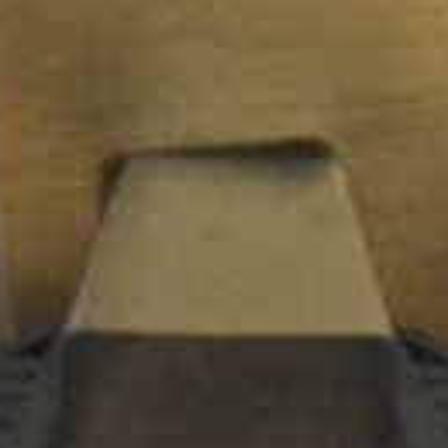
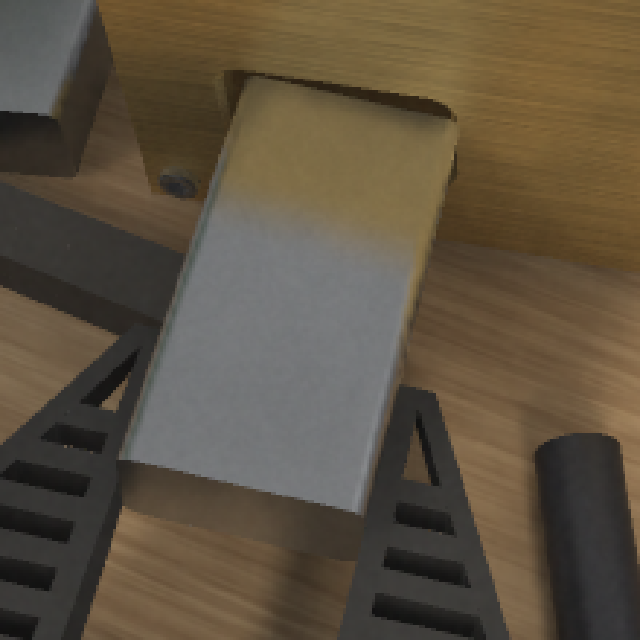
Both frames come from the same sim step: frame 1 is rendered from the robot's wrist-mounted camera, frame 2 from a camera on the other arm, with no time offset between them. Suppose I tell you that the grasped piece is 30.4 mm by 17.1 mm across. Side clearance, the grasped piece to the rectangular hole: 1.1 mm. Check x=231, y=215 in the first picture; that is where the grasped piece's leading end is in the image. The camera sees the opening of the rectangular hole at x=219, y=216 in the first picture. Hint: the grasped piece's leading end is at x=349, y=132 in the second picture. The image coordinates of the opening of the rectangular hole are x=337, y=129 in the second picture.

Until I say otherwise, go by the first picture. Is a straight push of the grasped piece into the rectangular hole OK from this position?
Not yet. Roll the grasped piece 7° counterclockwise, as seen from its rear end. Move the grasped piece 1.7 mm left. Then push it straight in.

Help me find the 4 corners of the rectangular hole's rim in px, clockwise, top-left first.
x=96, y=161, x=329, y=139, x=340, y=266, x=113, y=287

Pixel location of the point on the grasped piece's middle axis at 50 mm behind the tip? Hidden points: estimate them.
x=229, y=376

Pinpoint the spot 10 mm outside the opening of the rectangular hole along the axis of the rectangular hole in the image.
x=218, y=240

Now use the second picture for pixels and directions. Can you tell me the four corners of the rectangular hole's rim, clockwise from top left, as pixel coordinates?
x=218, y=70, x=449, y=105, x=450, y=185, x=234, y=151

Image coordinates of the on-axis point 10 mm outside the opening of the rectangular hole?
x=320, y=187

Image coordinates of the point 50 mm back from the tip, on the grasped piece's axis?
x=257, y=451

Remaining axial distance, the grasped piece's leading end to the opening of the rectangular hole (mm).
0.2 mm

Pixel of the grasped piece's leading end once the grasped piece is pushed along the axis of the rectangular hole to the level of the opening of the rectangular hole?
x=349, y=131

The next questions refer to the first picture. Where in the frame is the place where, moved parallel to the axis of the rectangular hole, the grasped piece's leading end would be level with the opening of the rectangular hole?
x=231, y=215

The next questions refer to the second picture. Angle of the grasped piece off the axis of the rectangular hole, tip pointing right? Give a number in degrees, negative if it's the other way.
0
